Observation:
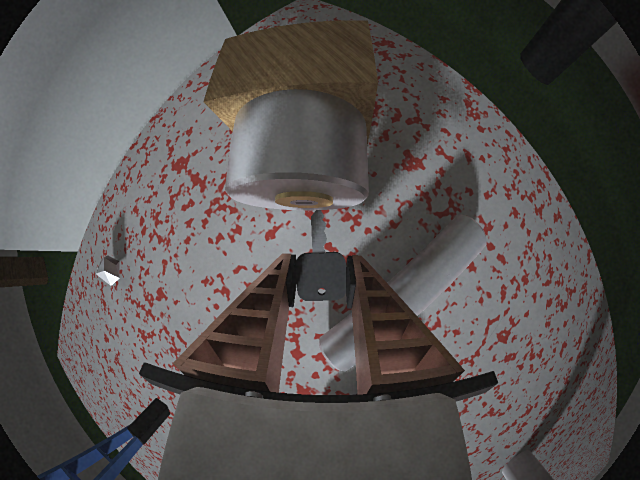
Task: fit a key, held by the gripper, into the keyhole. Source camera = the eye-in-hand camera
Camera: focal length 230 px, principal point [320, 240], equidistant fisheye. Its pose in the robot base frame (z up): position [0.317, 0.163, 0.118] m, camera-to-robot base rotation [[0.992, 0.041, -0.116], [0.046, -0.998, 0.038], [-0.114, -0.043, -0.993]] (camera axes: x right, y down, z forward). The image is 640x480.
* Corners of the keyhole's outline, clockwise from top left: [295, 202], [311, 202], [312, 203], [296, 203]
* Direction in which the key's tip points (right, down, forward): [-0.04, -0.99, -0.13]
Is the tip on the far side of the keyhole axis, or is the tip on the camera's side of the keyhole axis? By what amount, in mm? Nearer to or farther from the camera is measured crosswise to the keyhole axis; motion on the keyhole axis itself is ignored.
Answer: Unclear from this view: somewhere between 1.0 mm to the camera's side and 10.0 mm to the far side. A closer look or another angle would help.
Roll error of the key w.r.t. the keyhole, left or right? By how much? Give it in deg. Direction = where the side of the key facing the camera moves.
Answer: Hard to tell from this view: probably between 18 degrees left and 12 degrees right. I'd look again from closer, or from another side.
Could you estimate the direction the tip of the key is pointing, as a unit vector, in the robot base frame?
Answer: [-0.07, 0.98, 0.18]
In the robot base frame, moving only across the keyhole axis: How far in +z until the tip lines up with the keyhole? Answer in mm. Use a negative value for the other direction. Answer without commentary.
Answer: +2.7
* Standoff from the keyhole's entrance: 2.9 mm
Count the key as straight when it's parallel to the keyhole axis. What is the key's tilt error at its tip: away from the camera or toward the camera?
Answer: The tip is off by 10° toward the camera.
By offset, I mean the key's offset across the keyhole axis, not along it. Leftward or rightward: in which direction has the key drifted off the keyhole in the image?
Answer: Rightward
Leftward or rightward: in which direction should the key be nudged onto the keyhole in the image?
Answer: Leftward
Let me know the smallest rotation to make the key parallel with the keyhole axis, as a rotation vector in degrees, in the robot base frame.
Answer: [-10, 0, -3]
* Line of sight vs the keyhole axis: 79 degrees
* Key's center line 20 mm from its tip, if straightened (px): [317, 251]
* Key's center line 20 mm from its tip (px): [320, 251]
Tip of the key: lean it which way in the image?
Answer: Right
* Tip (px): [318, 209]
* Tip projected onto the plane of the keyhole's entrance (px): [318, 204]
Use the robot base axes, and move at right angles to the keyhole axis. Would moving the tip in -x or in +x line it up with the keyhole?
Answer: -x
